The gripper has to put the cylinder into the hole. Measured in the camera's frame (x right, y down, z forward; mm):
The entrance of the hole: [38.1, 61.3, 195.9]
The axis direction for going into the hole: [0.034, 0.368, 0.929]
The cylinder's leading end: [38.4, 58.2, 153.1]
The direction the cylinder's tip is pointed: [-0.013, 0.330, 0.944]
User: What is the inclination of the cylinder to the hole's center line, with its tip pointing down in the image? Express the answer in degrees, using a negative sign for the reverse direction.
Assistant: -2

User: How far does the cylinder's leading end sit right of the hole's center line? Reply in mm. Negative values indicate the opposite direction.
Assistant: +2

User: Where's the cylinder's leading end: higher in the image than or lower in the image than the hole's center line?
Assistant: Lower

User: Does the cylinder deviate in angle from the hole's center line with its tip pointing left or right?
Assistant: Left
